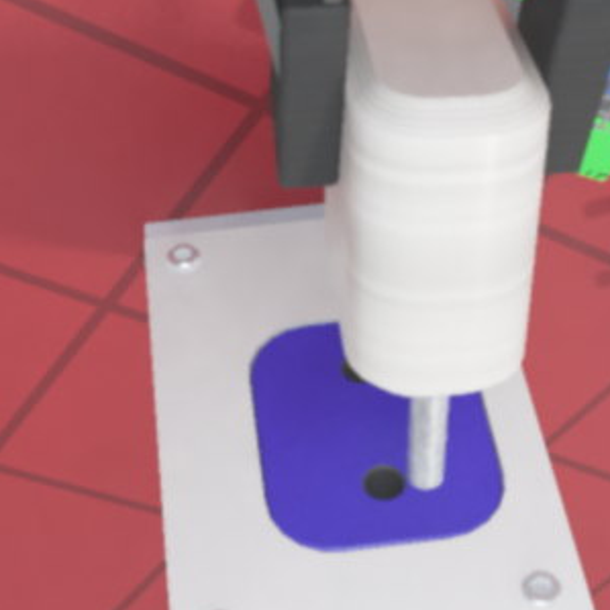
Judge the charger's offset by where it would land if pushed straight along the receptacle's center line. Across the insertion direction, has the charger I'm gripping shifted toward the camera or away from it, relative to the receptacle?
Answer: It has shifted toward the camera.
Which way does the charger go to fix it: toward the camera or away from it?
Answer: Away from the camera, 4.9 mm.
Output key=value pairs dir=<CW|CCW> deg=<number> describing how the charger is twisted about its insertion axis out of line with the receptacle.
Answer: dir=CW deg=2
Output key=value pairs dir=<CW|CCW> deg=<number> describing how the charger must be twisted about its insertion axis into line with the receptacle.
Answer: dir=CCW deg=2
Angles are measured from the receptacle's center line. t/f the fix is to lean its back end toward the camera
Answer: true
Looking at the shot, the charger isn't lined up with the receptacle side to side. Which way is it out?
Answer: Right
